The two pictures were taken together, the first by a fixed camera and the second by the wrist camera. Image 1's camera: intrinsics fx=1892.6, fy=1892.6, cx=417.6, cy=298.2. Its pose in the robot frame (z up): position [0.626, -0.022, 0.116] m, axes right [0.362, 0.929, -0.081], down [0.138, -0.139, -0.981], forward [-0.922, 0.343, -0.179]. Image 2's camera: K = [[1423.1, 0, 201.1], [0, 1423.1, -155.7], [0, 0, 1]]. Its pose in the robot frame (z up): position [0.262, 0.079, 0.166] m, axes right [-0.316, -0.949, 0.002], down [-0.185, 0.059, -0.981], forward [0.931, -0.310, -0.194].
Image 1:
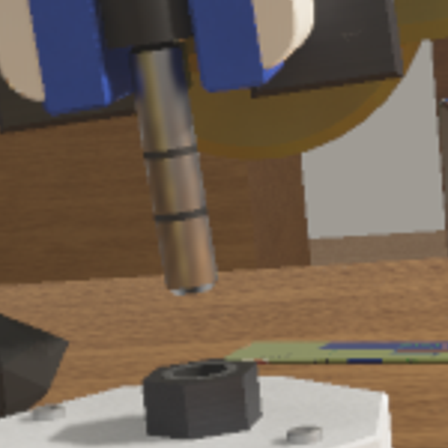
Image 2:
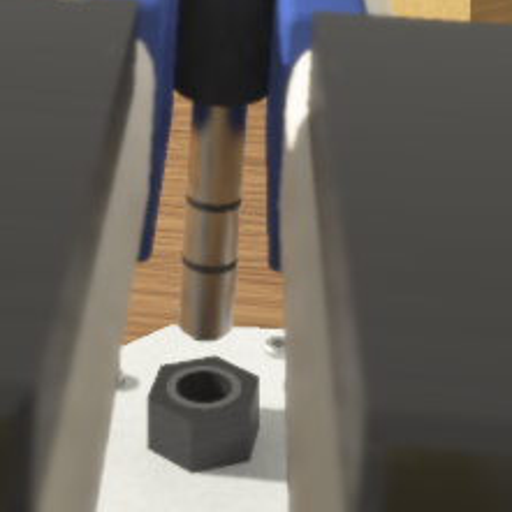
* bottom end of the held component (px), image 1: (193, 291)
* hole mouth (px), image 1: (199, 371)
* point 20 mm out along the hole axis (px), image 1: (182, 205)
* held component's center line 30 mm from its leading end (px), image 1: (152, 42)
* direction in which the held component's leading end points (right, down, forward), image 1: [0.14, 0.97, 0.18]
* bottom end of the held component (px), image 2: (204, 331)
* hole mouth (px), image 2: (204, 387)
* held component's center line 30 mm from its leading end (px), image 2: (220, 88)
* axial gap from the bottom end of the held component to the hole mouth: 9 mm
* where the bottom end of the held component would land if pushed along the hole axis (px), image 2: (204, 403)
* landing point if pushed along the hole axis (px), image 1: (201, 365)
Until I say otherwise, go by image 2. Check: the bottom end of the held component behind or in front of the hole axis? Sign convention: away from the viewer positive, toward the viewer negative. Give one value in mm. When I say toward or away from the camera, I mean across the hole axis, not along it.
-3
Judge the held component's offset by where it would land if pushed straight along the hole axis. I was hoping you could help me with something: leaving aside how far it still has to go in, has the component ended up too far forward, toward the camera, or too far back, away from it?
forward
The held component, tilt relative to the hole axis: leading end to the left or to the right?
left
